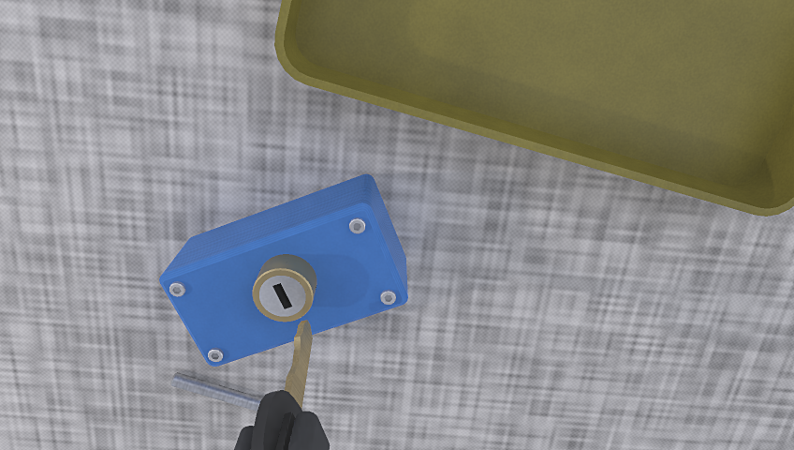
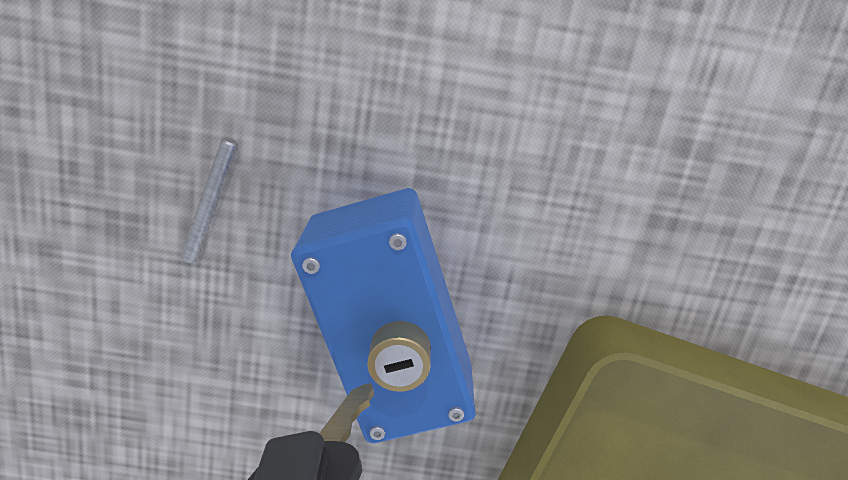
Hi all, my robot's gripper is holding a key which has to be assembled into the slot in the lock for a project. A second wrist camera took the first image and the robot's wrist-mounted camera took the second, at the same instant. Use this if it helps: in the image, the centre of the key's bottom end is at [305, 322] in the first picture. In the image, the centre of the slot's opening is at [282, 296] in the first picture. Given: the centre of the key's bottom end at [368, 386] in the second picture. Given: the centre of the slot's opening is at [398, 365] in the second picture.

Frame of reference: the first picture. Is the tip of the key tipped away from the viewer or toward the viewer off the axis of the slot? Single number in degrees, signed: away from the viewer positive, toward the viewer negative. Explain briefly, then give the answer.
Tip at [305, 322]
20 mm back along its center line: [296, 378]
If it were straight, that would be at [296, 362]
The difference has a component of 16.9 px away from the viewer
At about 3.12 px/mm, that's 16.9 / 3.12 = 5.4 mm
Its rear end leans asin(5.4 / 20) = 16° that way, so its tip points toward the viewer
So: -16
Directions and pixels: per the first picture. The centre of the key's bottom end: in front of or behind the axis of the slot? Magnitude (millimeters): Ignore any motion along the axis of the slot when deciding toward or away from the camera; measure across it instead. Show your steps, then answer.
The first picture: tip at [305, 322], slot at [282, 296]
The second picture: tip at [368, 386], slot at [398, 365]
Let g be the gap along the axis, d the offset away from the first picture's camera, and s the offset to the right in the first picture
s ≈ 8.7 mm
In the first picture it looks 5.4 mm out along the axis: 0.51 g + 0.86 d - 0.04 s = 5.4
In the second picture it looks 6.6 mm out along the axis: 0.54 g - 0.23 d + 0.81 s = 6.6
Solving: g = 1.6 mm, d = 5.7 mm
So: Behind, 5.7 mm
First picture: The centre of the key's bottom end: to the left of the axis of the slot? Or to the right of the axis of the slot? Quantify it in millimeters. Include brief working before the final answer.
Tip at [305, 322], slot at [282, 296]
Gap along the axis ≈ 1.6 mm
Pushed straight in, it lands at [306, 320]
Its miss has a component of 29.7 px to the right
Scale that way ≈ 3.41 px/mm
Offset = 29.7 / 3.41 = 8.7 mm
So: Right, 8.7 mm
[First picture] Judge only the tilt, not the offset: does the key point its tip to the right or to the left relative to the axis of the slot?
Left
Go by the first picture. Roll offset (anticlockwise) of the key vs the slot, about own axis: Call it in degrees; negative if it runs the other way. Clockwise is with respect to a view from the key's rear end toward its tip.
-3
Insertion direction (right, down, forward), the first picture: [-0.01, -0.38, 0.92]
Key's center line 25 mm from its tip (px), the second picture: [331, 438]
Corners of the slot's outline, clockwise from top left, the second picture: [383, 365], [411, 358], [414, 366], [386, 373]
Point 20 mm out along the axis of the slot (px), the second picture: [394, 408]
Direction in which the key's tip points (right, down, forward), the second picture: [0.30, -0.32, 0.90]
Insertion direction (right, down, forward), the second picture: [0.02, -0.37, 0.93]
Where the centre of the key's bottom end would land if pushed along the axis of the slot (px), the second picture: [369, 383]
